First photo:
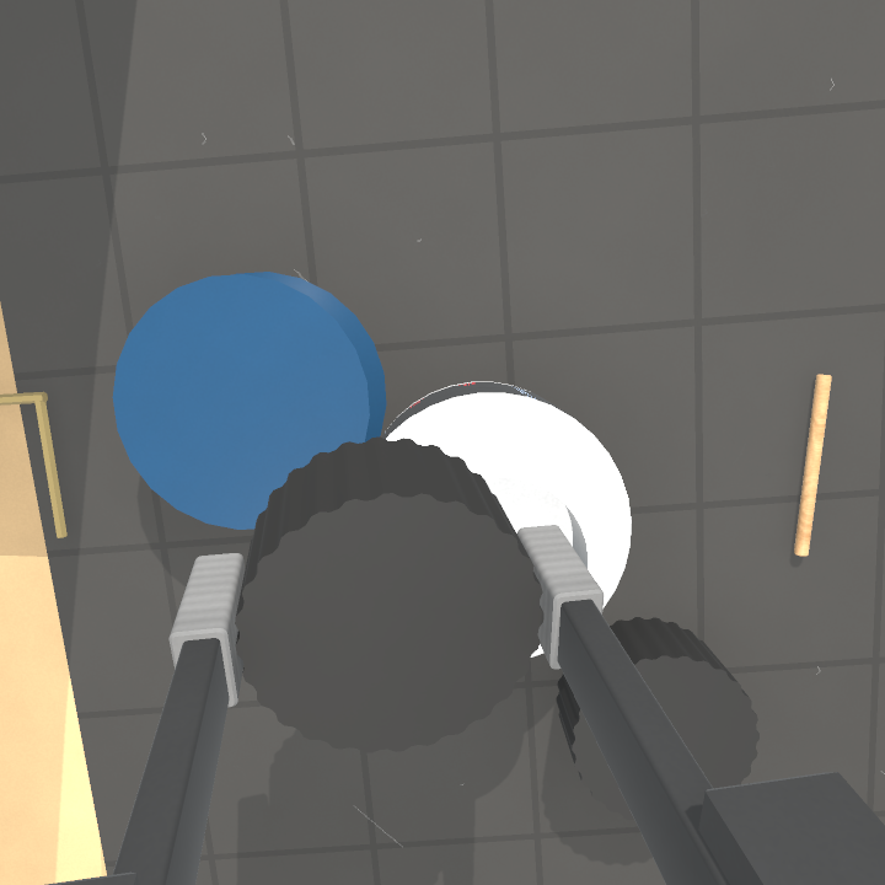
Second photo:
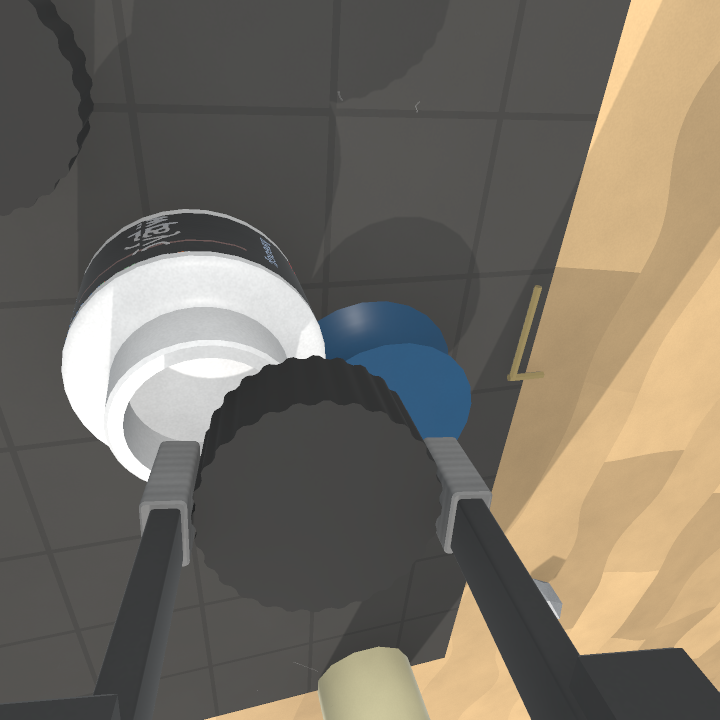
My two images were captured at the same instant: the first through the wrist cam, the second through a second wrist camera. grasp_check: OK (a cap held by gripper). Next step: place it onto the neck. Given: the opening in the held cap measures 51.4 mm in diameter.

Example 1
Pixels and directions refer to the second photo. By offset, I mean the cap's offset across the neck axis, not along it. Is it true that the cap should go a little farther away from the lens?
No

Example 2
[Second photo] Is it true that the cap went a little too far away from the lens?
Yes

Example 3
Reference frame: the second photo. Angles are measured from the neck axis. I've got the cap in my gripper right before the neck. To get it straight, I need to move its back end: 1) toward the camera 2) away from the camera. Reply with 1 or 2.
2

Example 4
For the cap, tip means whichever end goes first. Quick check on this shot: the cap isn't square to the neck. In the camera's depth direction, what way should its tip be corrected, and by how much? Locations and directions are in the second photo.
Toward the camera, 13°

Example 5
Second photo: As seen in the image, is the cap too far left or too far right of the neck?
Too far right

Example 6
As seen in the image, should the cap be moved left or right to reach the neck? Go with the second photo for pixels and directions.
Left

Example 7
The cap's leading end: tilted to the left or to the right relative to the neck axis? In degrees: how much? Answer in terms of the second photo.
6 degrees right

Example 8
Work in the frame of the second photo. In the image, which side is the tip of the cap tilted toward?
Right

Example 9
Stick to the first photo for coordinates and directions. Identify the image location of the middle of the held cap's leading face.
(382, 557)

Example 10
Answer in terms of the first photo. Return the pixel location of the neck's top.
(498, 564)

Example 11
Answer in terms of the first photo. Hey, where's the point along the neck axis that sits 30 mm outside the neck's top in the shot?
(514, 620)

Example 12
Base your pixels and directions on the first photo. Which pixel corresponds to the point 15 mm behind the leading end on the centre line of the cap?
(388, 597)

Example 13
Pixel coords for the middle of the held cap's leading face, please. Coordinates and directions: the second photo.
(311, 453)

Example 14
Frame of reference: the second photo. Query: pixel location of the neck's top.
(208, 424)

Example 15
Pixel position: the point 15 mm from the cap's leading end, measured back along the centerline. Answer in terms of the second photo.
(316, 486)

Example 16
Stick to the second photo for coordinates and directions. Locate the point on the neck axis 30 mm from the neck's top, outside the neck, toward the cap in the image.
(217, 512)

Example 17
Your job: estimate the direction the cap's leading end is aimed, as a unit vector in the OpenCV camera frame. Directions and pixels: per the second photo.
[-0.14, -0.36, 0.92]

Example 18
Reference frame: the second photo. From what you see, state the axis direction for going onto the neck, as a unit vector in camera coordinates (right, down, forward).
[-0.27, -0.54, 0.80]

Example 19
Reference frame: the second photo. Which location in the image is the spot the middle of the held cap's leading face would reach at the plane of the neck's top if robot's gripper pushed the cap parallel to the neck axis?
(304, 431)

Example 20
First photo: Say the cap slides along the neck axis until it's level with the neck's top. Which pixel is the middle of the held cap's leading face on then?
(385, 544)
